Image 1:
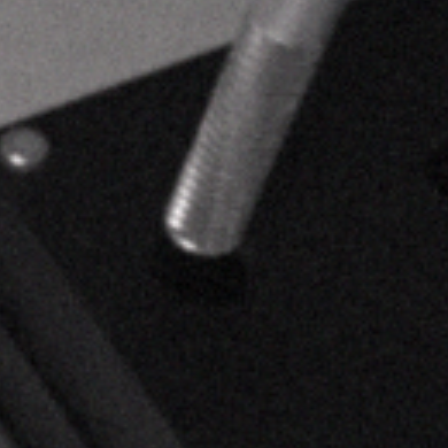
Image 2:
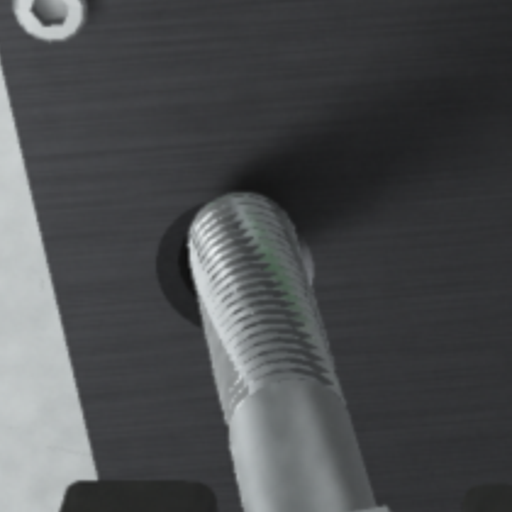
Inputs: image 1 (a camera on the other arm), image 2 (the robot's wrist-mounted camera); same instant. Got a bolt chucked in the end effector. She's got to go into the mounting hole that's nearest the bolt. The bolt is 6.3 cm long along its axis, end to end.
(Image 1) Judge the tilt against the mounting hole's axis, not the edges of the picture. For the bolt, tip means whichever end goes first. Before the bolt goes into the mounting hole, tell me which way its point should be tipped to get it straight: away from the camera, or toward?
Away
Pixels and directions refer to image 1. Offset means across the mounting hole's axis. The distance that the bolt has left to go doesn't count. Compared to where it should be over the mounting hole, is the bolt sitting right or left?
left
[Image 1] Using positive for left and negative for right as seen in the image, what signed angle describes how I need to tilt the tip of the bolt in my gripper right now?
-6°
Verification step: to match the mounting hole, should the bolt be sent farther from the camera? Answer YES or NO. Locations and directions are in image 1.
NO
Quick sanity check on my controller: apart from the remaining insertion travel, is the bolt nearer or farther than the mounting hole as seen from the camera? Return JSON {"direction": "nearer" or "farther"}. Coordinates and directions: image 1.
{"direction": "farther"}
